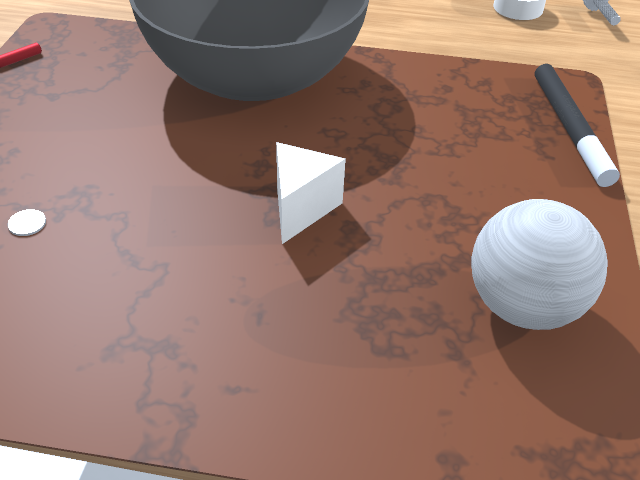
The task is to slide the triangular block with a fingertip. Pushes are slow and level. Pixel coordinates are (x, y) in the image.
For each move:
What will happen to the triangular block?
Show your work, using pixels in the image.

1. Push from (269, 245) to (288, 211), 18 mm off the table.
Center of mass: (301, 188)
The line of the push goes through the center of mass.
That leaves almost no lever to turn it.
Answer: It slides along with almost no turn.
